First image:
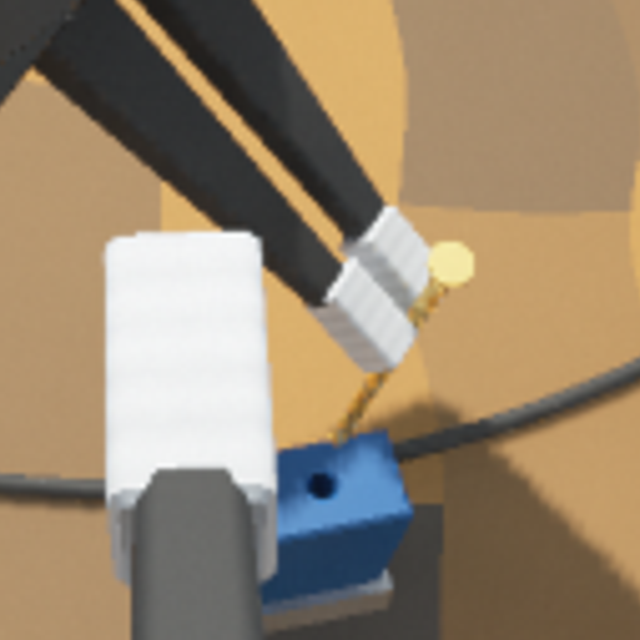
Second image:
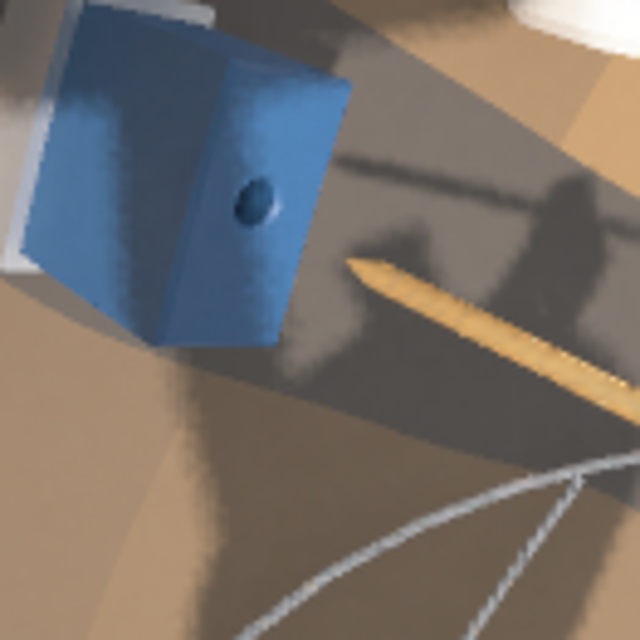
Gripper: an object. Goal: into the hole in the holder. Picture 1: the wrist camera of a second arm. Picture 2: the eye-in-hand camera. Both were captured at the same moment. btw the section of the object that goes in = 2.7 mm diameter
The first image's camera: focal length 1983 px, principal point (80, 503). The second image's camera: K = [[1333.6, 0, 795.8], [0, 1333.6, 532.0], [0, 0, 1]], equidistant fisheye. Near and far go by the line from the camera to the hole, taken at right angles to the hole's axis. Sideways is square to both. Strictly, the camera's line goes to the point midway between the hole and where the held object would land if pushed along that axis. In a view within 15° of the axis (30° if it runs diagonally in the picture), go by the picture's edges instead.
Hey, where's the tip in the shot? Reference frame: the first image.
(334, 444)
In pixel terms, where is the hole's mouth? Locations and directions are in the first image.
(322, 484)
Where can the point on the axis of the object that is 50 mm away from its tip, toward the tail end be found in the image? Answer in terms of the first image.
(399, 343)
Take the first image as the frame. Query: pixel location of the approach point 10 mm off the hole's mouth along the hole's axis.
(332, 460)
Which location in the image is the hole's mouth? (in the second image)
(258, 205)
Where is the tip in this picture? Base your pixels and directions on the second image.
(344, 258)
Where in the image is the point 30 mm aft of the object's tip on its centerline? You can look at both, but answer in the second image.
(596, 385)
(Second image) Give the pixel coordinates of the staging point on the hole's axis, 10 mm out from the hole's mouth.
(315, 235)
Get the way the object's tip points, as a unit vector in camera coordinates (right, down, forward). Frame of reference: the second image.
[-0.86, -0.45, 0.24]
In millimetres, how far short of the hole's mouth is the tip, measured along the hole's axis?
15.5 mm
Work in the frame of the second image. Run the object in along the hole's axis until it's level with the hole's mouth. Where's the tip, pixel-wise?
(252, 210)
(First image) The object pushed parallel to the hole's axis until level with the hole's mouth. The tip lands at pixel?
(318, 482)
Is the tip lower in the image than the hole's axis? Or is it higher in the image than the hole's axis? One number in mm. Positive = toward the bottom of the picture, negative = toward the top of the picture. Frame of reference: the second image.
0.7
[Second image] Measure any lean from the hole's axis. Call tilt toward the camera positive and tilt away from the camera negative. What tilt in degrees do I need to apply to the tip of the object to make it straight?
-8.3°
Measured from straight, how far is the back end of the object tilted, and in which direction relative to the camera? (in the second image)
8.3°, away from the camera
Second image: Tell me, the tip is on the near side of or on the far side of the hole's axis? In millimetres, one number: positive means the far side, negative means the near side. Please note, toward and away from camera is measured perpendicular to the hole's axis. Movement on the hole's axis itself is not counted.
-0.3
